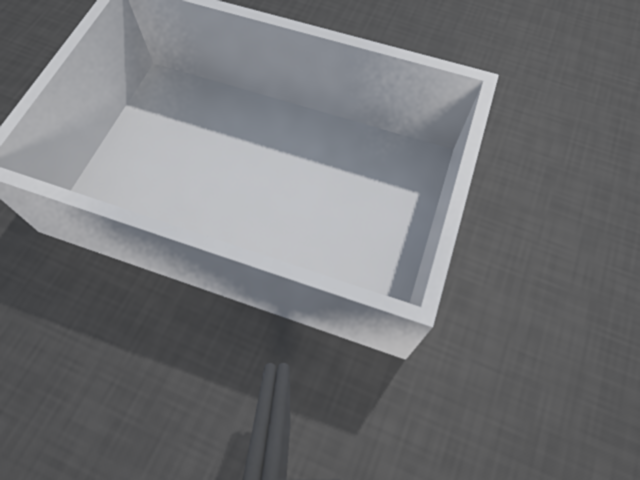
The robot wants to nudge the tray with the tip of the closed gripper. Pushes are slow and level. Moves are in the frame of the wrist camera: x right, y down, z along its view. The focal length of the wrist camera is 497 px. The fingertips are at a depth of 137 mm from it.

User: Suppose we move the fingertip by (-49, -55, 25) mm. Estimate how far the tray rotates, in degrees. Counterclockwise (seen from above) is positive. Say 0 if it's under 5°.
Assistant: -15

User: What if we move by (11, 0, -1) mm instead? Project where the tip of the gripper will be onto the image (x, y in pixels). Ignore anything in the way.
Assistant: (318, 397)

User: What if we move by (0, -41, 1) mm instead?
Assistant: (278, 245)
